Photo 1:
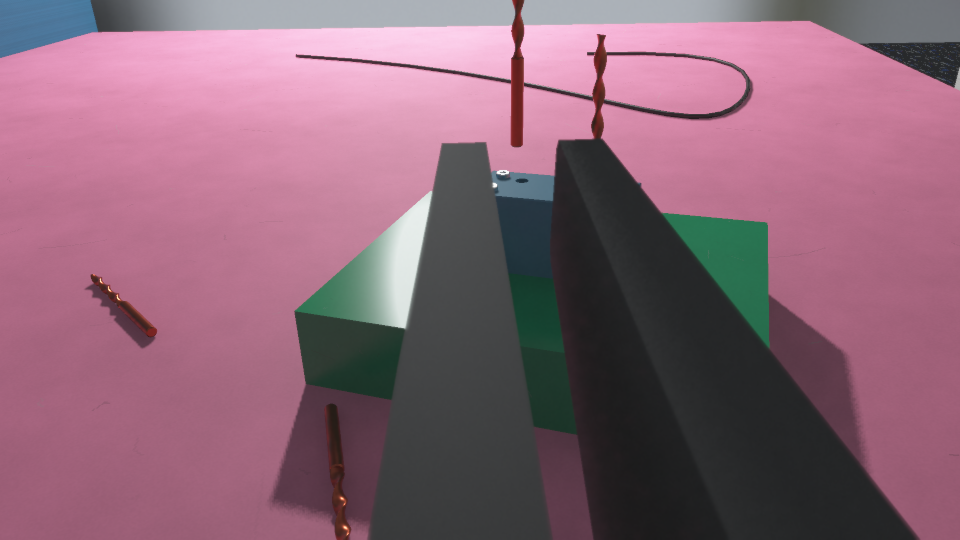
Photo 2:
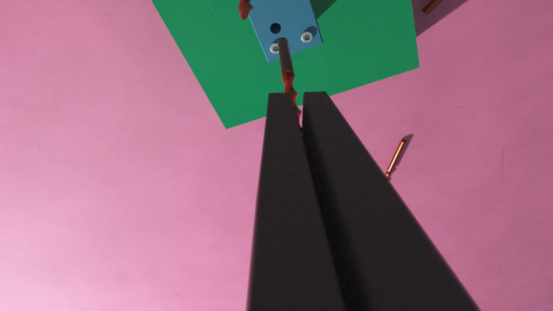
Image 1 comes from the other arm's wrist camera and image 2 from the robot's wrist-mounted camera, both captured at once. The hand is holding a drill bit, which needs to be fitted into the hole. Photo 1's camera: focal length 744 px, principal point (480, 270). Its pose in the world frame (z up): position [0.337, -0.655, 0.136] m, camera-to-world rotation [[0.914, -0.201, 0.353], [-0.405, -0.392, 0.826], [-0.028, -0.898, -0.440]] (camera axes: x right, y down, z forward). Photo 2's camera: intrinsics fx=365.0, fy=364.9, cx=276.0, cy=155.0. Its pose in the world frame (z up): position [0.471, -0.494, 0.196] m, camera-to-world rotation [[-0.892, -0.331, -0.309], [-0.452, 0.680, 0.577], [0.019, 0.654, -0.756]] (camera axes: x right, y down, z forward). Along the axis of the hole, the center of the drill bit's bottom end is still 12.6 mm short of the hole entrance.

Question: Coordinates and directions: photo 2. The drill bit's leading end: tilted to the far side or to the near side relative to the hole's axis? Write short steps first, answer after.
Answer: If it were straight, the drill bit would be seen about 24° from end-on
It's seen about 22° from end-on
Its back end leans 24 - 22 = 2° to the near side, so its leading end points to the far side
Final answer: Far side
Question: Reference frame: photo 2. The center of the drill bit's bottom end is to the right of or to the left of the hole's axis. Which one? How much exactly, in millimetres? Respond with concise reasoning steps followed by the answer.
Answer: Leading end at (282, 42), hole at (275, 28)
Gap along the axis ≈ 12.6 mm
Pushed straight in, it lands at (281, 28)
Its miss has a component of 6.2 px right
Scale that way ≈ 2.51 px/mm
Offset = 6.2 / 2.51 = 2.5 mm
Final answer: Right, 2.5 mm
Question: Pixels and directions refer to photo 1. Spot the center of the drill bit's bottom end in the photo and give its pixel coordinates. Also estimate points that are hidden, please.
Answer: (516, 145)
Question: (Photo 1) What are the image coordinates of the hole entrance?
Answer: (521, 180)
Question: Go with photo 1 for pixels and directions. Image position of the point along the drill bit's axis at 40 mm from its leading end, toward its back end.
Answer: (517, 17)
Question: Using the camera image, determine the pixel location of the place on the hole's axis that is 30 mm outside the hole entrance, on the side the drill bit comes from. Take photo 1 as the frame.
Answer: (521, 90)
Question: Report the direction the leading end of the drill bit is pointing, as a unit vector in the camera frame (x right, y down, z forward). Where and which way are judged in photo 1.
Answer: [0.02, 0.88, 0.48]
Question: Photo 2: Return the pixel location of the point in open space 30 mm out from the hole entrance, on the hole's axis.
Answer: (277, 63)
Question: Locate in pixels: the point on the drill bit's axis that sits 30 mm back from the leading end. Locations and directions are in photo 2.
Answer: (288, 78)
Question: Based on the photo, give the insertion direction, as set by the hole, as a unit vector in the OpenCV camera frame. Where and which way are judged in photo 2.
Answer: [-0.02, -0.65, 0.76]
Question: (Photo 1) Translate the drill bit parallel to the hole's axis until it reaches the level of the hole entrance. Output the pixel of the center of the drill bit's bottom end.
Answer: (517, 182)
